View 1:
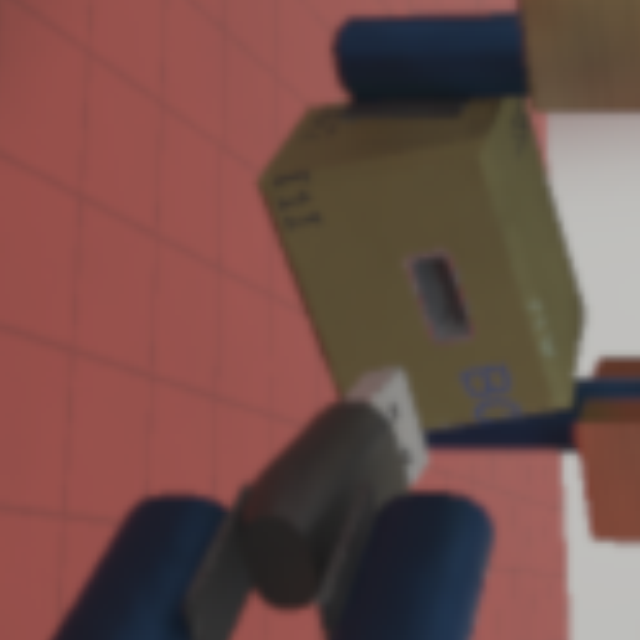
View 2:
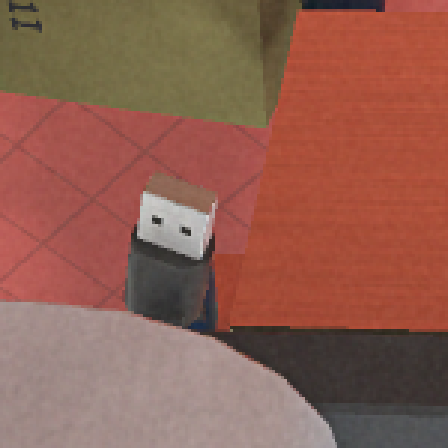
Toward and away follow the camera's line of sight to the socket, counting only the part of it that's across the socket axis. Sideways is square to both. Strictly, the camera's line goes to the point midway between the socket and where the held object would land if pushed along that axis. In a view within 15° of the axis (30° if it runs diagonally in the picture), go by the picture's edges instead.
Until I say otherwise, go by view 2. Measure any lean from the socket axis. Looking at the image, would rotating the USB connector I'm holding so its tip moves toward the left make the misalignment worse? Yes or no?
No
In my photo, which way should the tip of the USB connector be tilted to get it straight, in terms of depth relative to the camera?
Away from the camera
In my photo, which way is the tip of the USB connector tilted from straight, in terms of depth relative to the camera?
Toward the camera
